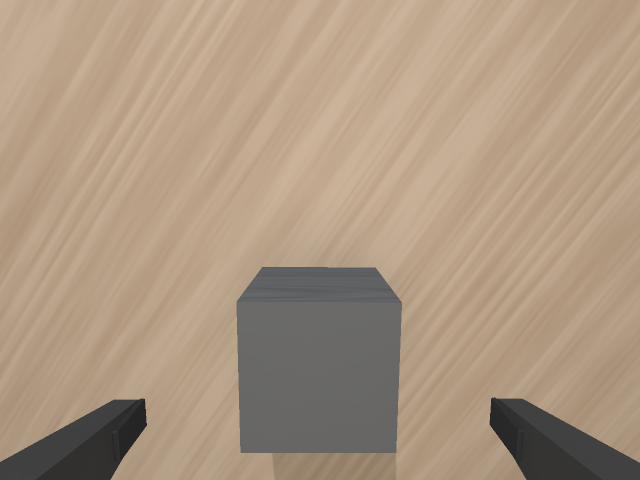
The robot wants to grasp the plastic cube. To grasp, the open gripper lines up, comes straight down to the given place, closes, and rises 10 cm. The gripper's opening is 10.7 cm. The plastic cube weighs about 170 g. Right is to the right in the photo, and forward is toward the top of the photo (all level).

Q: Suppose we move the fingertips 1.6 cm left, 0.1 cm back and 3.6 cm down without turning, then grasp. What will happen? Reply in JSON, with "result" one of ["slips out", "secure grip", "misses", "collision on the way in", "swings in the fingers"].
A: {"result": "secure grip"}

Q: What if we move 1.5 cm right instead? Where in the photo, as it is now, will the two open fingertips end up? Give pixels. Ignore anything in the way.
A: (195, 411) and (538, 410)

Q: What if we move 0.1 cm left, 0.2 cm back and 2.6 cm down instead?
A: (176, 375) and (454, 374)
